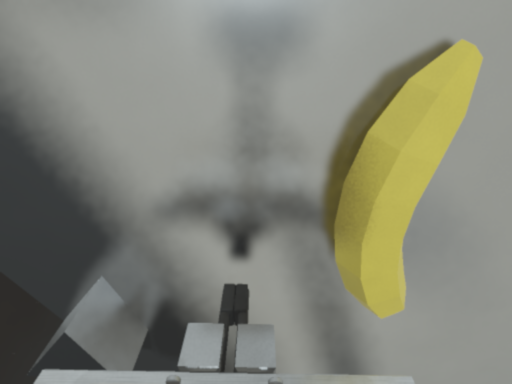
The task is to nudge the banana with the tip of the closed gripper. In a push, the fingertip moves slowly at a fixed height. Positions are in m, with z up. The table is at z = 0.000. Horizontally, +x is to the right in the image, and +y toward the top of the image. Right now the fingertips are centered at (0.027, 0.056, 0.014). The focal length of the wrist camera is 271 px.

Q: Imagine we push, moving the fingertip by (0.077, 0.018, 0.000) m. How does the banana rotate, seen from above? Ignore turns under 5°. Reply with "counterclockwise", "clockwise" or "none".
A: counterclockwise
